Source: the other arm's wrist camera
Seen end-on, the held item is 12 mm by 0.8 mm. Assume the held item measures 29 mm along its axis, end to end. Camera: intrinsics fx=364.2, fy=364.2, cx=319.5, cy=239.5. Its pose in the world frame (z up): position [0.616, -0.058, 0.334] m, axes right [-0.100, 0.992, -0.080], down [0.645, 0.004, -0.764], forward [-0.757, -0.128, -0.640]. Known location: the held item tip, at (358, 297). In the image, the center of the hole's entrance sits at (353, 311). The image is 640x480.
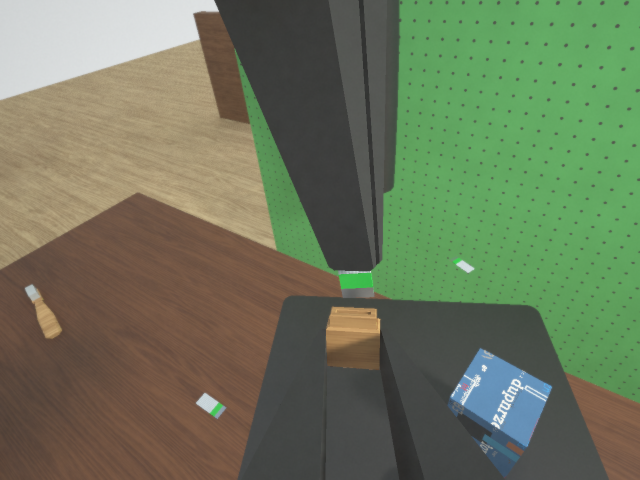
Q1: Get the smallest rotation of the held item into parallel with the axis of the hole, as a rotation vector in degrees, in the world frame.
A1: [-8, 1, -3]

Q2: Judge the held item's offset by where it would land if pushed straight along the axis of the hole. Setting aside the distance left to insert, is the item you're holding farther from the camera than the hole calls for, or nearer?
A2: Nearer

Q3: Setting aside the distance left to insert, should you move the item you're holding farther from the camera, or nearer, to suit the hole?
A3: Farther

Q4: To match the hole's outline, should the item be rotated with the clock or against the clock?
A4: against

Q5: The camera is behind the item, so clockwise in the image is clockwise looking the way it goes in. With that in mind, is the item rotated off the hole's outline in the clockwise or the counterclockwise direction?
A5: It's rotated off in the clockwise direction.

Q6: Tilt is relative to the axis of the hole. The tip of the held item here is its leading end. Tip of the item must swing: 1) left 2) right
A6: 1

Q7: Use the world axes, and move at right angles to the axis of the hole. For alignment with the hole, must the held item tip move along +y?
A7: no

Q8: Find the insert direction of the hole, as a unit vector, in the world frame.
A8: [0.32, 0.00, -0.95]

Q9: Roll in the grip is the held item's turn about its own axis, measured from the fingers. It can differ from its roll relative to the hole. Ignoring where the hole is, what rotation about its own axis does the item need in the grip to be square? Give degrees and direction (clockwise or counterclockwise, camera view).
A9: 16° clockwise
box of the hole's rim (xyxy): [336, 309, 370, 313]
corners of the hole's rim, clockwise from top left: (336, 309), (370, 311), (370, 313), (336, 312)
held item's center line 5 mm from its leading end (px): (356, 285)
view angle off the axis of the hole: 58°
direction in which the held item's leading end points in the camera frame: [0.18, 0.93, 0.32]

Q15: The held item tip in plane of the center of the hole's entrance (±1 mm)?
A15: no
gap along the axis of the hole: 8 mm
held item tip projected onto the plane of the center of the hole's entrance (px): (358, 315)
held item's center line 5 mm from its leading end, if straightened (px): (358, 285)
